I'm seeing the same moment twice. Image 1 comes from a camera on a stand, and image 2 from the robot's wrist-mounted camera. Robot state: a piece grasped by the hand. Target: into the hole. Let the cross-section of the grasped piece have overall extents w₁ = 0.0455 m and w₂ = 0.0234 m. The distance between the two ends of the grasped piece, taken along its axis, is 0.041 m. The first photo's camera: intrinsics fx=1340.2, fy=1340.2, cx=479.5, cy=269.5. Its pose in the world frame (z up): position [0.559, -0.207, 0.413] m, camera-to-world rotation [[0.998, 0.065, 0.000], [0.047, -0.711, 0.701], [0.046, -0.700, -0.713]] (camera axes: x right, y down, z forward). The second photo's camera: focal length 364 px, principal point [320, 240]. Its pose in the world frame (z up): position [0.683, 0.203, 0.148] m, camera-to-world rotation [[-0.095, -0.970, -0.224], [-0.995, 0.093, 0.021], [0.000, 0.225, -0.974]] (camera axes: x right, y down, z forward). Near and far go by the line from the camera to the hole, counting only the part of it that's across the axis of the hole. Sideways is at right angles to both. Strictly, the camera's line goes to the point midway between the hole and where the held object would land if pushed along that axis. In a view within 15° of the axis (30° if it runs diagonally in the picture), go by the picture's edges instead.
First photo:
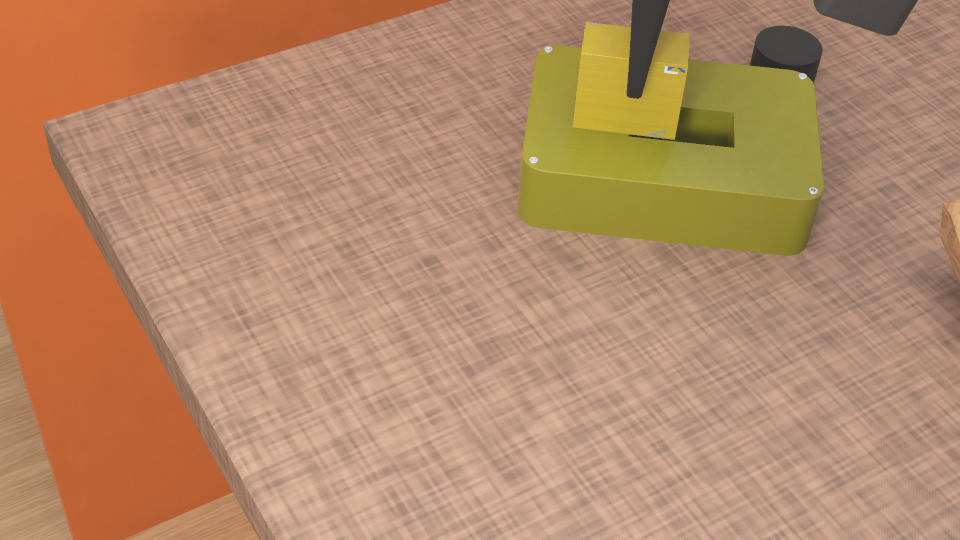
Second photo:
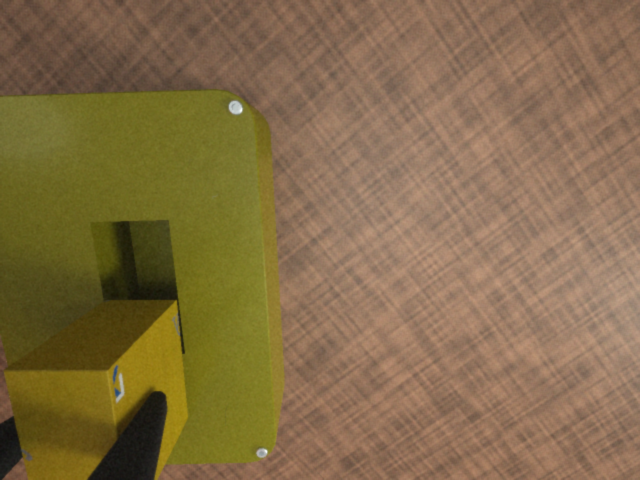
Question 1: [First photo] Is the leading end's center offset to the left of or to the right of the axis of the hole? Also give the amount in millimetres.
25.5 mm left

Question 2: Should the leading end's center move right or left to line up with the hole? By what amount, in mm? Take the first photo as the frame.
25.5 mm right

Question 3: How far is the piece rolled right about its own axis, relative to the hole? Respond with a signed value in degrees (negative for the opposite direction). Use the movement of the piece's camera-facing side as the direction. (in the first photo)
-2

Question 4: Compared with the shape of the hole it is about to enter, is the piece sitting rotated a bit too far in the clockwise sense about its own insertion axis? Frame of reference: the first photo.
Yes

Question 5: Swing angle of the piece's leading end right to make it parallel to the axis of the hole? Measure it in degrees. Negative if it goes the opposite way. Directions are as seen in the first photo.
0

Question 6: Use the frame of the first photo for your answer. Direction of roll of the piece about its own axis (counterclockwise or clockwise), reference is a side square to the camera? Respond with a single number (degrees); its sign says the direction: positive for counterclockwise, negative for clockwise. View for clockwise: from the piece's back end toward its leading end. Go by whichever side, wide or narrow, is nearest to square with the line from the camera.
1
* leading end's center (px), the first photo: [625, 117]
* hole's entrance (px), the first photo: [681, 124]
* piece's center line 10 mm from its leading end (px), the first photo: [627, 100]
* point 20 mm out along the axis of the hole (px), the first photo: [688, 89]
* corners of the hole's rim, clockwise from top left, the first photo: [630, 101], [733, 112], [734, 147], [628, 136]
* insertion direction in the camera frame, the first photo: [-0.05, 0.70, 0.71]
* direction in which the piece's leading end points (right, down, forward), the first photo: [-0.04, 0.70, 0.71]
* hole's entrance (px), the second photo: [139, 290]
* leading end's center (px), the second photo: [149, 360]
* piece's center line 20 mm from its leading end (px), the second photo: [117, 398]
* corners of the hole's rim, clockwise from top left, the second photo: [90, 222], [168, 219], [185, 354], [113, 355]
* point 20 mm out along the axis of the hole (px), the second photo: [104, 316]
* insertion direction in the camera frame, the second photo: [0.00, -0.22, 0.97]
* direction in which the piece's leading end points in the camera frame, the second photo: [0.00, -0.23, 0.97]
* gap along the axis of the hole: 0.3 mm
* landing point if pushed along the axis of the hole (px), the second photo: [149, 360]
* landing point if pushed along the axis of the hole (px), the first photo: [625, 118]
